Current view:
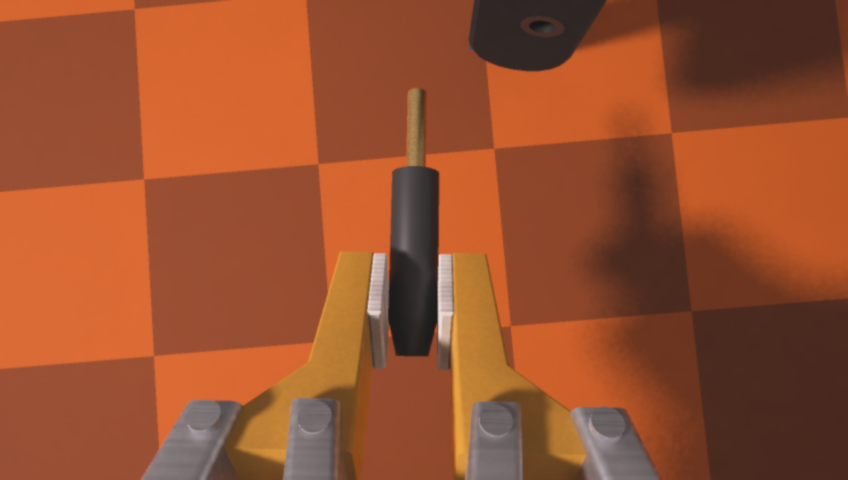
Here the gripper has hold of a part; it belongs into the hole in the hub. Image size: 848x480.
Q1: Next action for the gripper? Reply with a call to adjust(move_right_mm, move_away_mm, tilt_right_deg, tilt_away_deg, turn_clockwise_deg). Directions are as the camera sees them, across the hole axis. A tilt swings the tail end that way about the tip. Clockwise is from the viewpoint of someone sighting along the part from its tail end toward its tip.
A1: adjust(21.0, -19.3, -10, 8, 0)
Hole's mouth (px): (542, 26)
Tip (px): (417, 90)
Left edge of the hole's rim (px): (529, 24)
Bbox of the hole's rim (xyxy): [529, 20, 555, 32]
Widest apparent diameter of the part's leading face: 13 px
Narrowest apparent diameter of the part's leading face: 6 px
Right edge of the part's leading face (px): (424, 90)
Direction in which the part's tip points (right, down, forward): [0.02, -0.98, 0.19]
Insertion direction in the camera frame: [0.18, -0.98, 0.05]
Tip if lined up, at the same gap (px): (533, 75)
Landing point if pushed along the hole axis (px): (425, 49)
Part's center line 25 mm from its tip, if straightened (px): (394, 207)
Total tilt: 12.3 degrees
